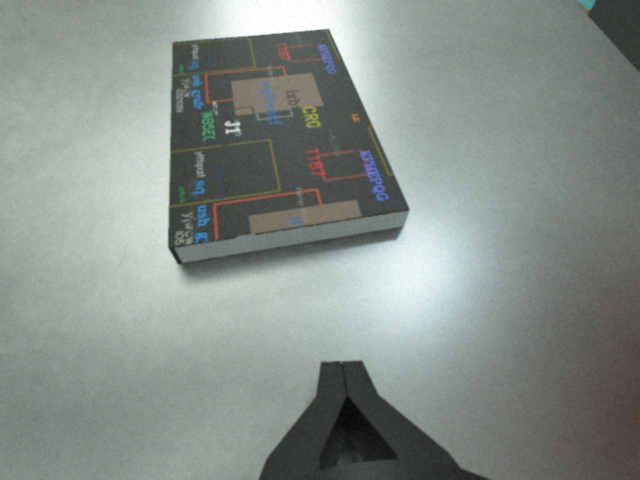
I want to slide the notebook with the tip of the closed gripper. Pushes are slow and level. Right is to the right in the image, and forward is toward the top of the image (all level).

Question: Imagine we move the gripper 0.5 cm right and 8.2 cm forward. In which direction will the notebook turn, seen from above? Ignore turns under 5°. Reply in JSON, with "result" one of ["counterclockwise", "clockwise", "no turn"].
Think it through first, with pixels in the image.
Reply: The push goes from (341, 378) to (347, 188).
In the image, it goes mostly up.
The center of mass is at (270, 120).
The push's line passes right of the center of mass.
Pushing up, right of the center of mass, turns it counterclockwise.
Answer: {"result": "counterclockwise"}
